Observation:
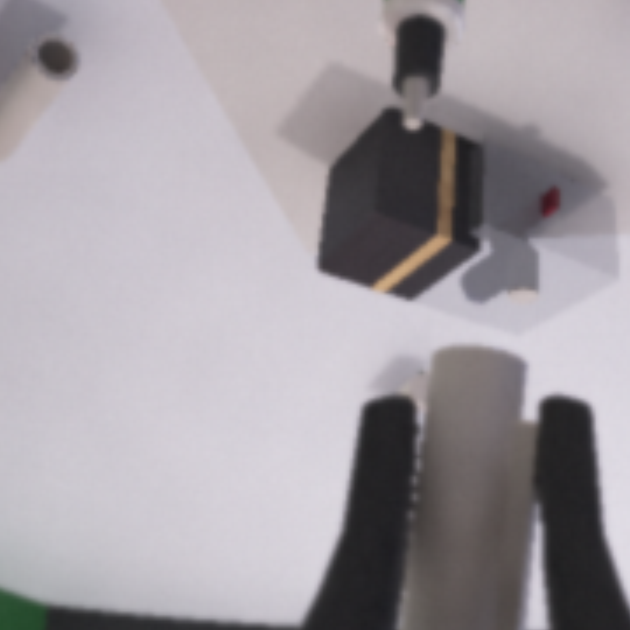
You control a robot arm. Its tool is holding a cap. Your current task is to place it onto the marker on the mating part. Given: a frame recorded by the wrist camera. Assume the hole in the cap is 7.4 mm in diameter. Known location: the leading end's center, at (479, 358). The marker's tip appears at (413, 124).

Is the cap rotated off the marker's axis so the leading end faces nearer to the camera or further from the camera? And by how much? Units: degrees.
Nearer, 8 degrees
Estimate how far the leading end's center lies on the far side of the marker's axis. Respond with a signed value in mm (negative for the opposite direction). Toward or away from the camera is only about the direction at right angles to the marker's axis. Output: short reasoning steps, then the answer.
Leading end at (479, 358), marker at (413, 124)
Gap along the axis ≈ 27.4 mm
Pushed straight on, it lands at (483, 157)
Its miss has a component of 30.9 px further from the camera
Scale that way ≈ 5.05 px/mm
Offset = 30.9 / 5.05 = 6.1 mm
Answer: 6.1
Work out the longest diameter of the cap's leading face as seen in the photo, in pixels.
97 px
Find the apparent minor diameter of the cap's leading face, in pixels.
27 px
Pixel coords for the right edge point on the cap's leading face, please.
(527, 364)
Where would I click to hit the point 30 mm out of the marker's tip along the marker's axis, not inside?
(396, 355)
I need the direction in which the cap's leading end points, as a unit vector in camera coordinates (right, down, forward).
[0.10, -0.96, 0.28]
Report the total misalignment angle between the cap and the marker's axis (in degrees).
9 degrees
